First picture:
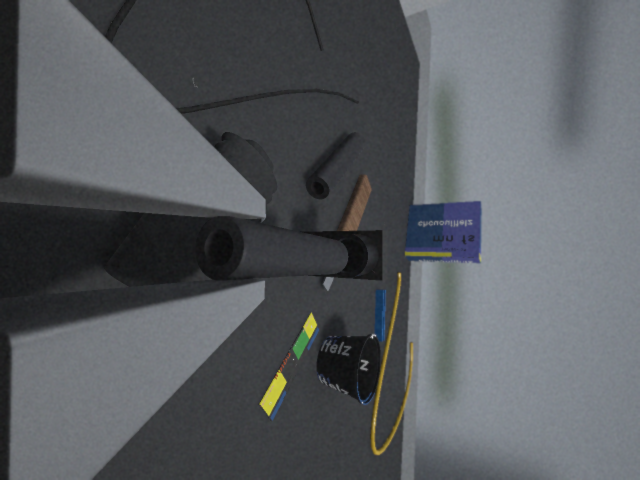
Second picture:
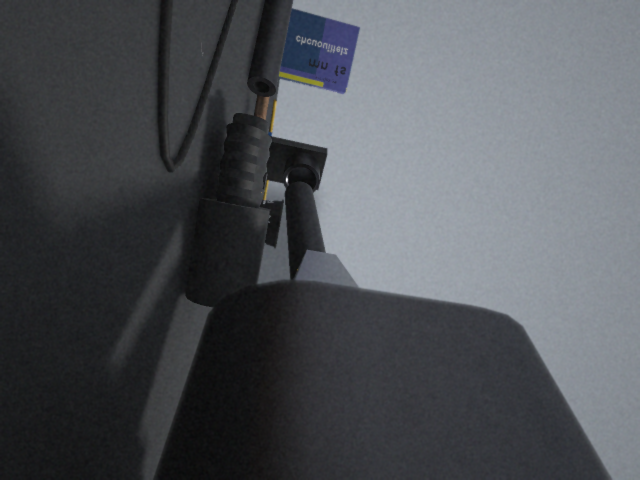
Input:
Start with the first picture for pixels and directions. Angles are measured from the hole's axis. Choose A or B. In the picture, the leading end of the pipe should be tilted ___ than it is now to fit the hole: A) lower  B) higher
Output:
B
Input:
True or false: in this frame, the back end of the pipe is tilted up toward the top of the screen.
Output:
True
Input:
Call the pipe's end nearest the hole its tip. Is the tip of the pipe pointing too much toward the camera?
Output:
No
